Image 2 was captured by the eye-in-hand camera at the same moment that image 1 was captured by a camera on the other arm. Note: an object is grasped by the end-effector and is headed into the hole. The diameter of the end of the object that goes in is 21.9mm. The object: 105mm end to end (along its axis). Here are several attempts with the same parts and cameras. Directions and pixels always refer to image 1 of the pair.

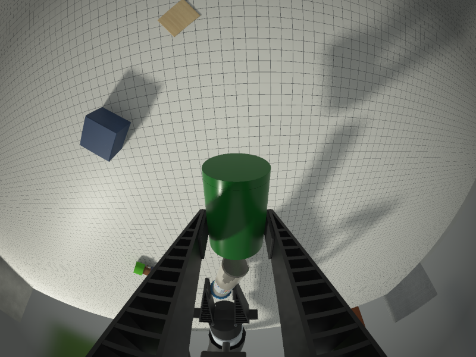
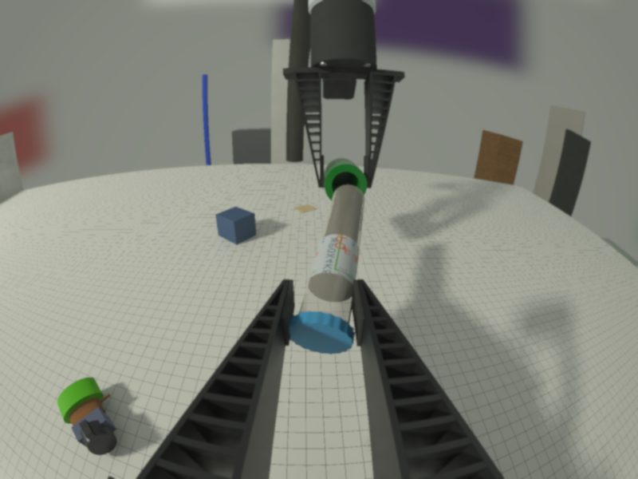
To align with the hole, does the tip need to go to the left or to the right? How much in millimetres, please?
0.2 mm right
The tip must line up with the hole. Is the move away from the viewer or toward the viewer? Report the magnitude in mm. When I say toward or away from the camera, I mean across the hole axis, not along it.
2.8 mm toward
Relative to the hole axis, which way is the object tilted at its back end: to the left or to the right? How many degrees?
10.5° left
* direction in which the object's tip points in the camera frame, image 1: [0.18, -0.68, -0.71]

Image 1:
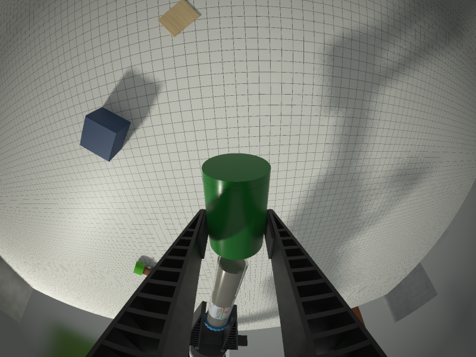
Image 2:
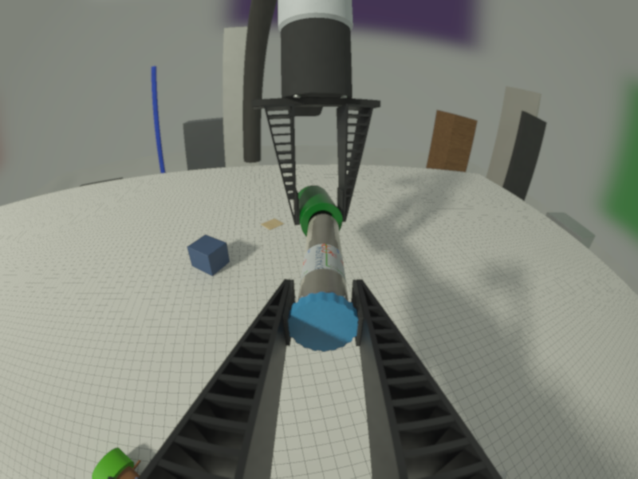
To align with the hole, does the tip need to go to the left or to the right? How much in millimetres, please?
2.2 mm right
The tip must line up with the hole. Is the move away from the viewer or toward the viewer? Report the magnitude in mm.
3.8 mm away
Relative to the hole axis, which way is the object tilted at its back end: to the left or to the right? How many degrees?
10.5° left
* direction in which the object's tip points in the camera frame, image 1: [0.18, -0.90, -0.40]

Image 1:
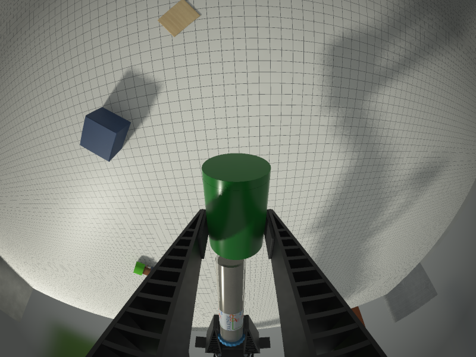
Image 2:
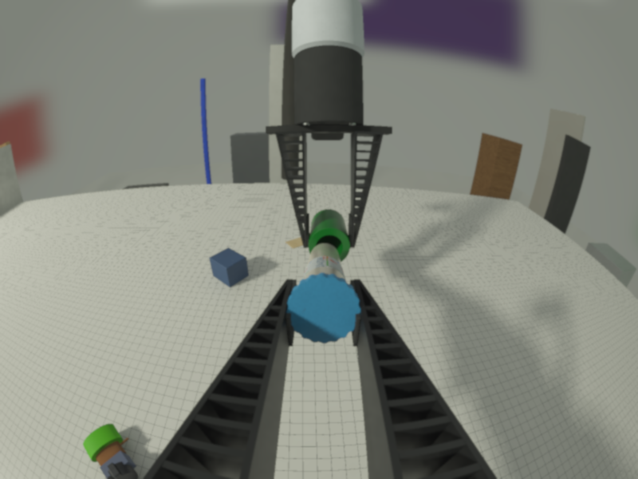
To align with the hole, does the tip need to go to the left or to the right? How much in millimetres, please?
3.9 mm right
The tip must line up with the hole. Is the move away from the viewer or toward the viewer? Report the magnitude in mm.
0.2 mm away
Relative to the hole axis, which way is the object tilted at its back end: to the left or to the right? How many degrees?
0.8° left
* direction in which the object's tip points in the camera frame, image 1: [0.01, -0.98, -0.20]

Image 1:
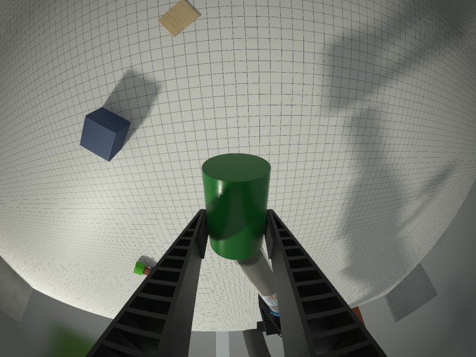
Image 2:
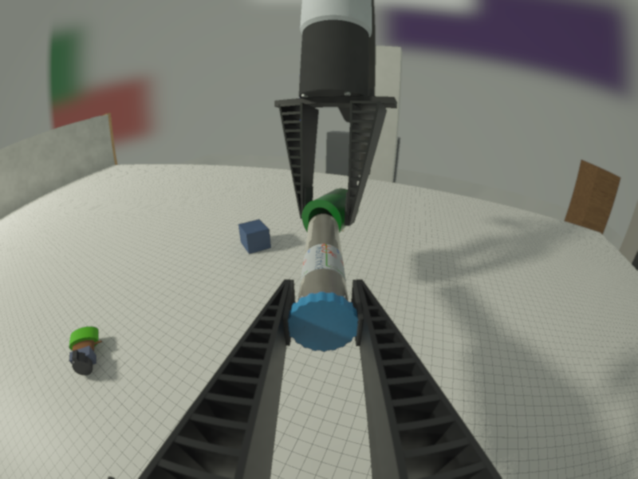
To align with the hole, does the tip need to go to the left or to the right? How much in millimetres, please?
7.8 mm left
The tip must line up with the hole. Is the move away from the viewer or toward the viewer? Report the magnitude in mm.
0.5 mm toward
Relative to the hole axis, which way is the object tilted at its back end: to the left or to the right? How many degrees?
22.4° right
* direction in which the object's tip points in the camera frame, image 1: [-0.38, -0.81, -0.45]

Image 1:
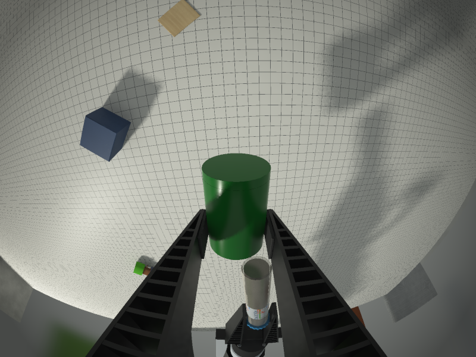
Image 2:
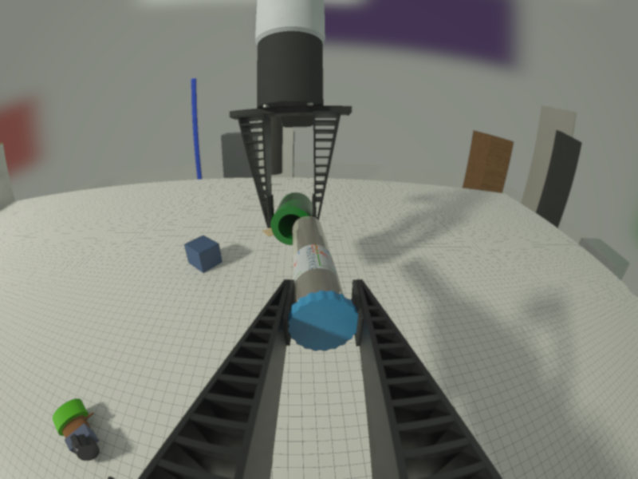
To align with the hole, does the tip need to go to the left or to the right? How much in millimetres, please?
14.8 mm left
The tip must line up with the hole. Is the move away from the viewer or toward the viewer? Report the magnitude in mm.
4.6 mm away
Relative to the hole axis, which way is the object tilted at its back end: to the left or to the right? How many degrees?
5.1° right
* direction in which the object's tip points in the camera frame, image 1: [-0.09, -0.88, -0.46]
